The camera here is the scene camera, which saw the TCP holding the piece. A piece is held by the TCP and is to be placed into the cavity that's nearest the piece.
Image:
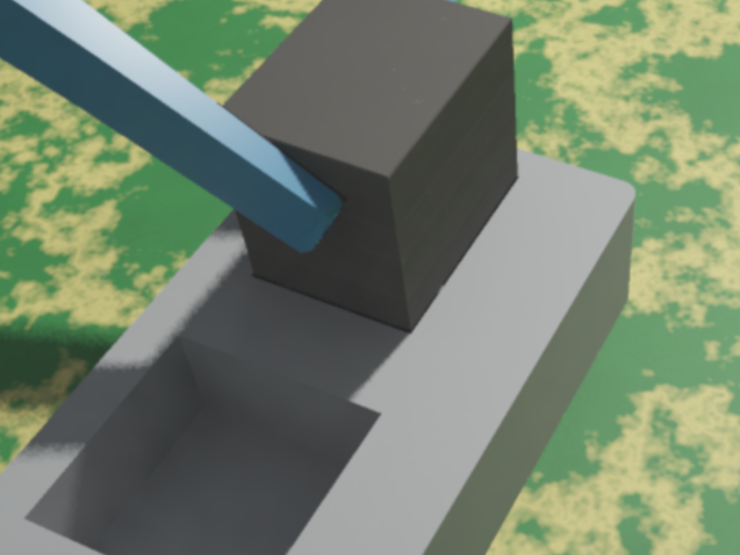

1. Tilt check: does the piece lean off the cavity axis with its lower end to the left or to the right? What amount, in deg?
0°
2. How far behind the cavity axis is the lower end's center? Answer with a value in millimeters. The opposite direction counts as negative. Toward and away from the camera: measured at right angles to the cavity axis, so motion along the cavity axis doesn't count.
0
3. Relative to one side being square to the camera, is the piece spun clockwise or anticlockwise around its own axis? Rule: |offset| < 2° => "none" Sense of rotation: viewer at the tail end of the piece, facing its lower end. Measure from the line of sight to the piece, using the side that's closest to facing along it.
Clockwise
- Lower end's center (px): [390, 223]
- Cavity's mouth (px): [389, 224]
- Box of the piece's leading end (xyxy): [253, 129, 518, 332]
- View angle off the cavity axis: 45°
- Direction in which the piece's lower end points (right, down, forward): [0.01, 0.62, 0.79]
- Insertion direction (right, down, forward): [0.01, 0.63, 0.78]
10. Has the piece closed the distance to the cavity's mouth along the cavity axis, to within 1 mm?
Yes
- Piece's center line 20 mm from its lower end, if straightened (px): [379, 151]
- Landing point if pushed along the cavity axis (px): [390, 224]
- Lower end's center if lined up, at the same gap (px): [389, 223]
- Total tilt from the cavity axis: 1°
